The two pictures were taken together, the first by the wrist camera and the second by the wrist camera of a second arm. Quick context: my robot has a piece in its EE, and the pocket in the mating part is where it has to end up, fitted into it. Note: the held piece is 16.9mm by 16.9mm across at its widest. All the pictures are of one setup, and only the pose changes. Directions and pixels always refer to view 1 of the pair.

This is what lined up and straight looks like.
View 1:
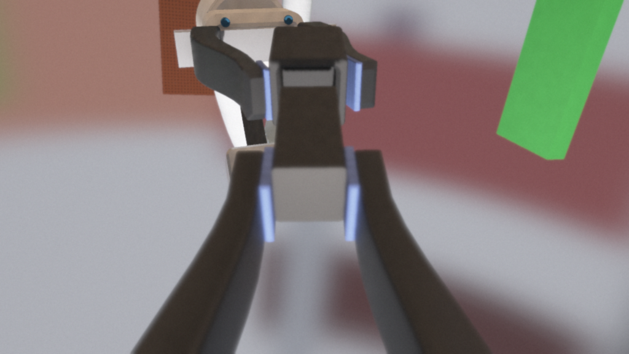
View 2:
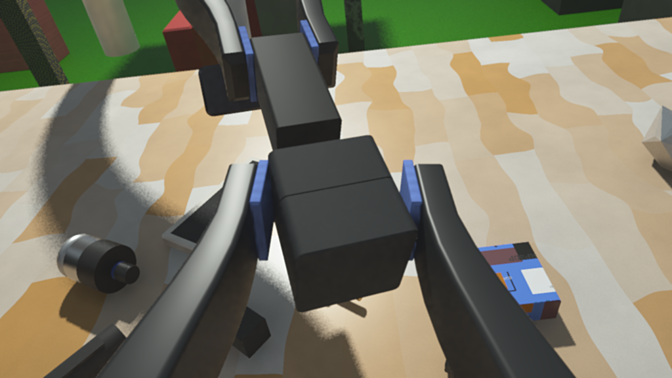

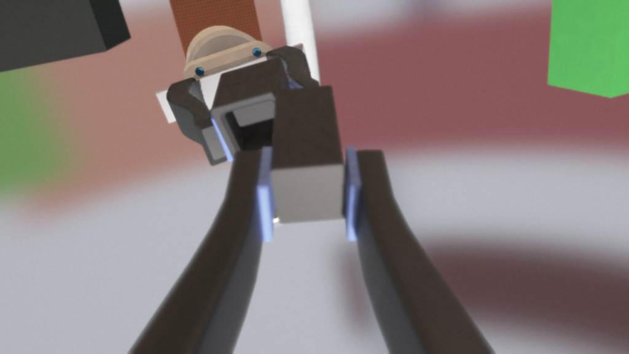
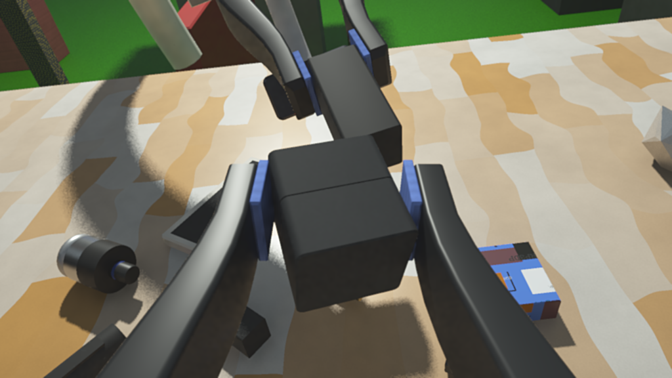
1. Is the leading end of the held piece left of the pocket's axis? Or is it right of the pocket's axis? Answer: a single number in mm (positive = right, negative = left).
16
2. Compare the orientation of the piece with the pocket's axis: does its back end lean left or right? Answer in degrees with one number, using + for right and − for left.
-1
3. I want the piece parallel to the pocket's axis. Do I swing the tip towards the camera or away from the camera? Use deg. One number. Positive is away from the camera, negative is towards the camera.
0
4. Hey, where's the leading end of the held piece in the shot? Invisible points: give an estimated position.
(306, 112)
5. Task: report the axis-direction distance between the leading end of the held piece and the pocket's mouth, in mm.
12 mm

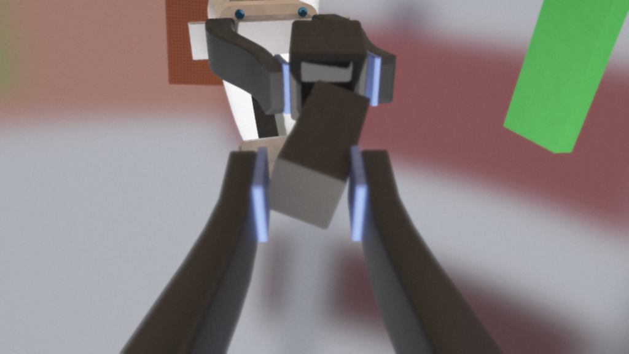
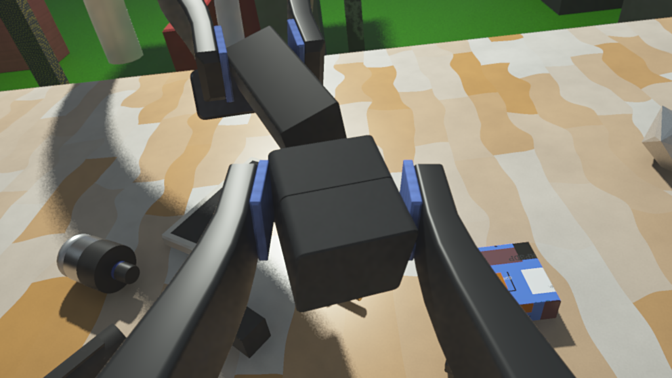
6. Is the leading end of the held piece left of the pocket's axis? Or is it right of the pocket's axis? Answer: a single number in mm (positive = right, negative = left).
2
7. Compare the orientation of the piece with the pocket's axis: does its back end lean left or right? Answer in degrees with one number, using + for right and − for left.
-14
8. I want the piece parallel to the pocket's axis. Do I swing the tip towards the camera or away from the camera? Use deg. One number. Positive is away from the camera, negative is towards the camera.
-2
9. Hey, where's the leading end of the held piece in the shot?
(336, 112)
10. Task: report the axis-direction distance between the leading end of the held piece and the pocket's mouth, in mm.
12 mm
